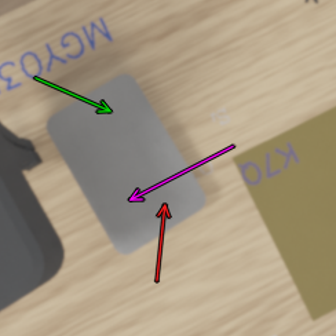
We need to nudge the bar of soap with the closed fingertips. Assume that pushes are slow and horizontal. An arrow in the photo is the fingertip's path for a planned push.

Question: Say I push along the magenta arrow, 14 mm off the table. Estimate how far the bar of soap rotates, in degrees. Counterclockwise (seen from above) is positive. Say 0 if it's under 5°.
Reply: -32
